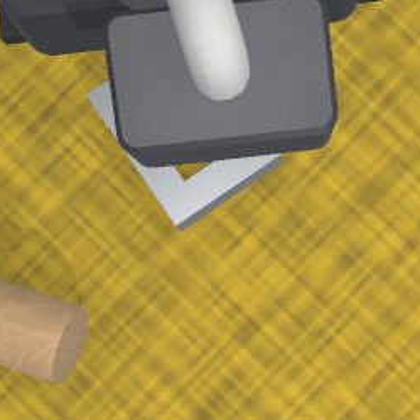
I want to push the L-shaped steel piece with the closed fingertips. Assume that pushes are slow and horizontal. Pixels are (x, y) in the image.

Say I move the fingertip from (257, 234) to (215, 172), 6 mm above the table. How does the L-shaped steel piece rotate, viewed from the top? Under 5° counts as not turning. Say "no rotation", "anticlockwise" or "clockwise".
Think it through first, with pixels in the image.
In the image, it goes mostly up.
The center of mass is at (179, 162).
The push's line passes right of the center of mass.
Pushing up, right of the center of mass, turns it counterclockwise.
Answer: anticlockwise
